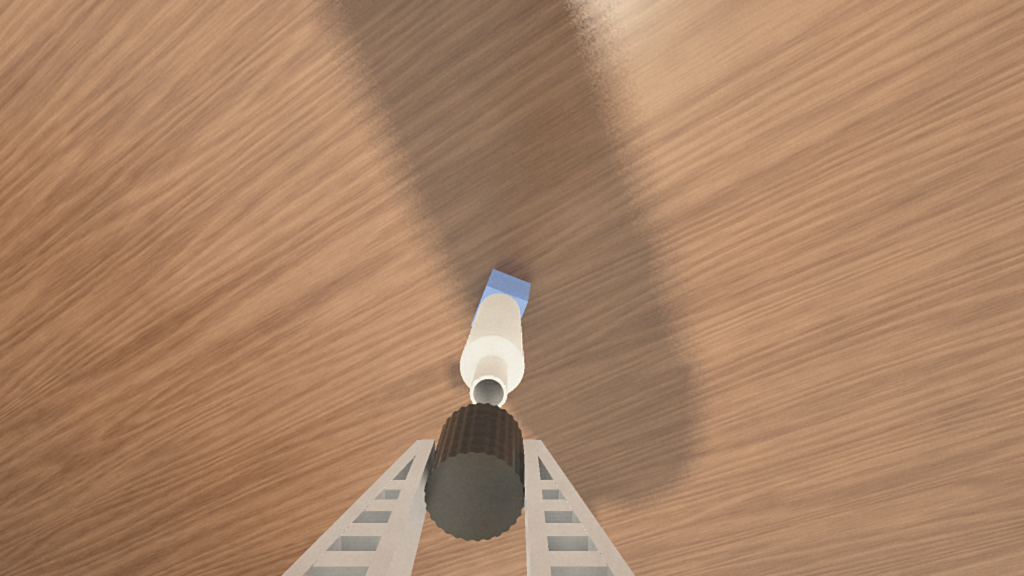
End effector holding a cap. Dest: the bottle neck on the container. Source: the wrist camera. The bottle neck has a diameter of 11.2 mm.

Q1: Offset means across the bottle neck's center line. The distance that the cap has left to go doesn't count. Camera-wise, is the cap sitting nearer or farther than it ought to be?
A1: nearer

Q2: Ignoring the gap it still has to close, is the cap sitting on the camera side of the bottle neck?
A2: Yes

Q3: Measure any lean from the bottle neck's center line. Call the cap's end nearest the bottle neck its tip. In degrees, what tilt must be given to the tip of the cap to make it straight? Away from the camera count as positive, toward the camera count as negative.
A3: +3°

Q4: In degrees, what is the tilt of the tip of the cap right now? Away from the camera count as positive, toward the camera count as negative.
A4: -3°

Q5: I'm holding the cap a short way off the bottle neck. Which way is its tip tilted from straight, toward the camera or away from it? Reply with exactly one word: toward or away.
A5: toward
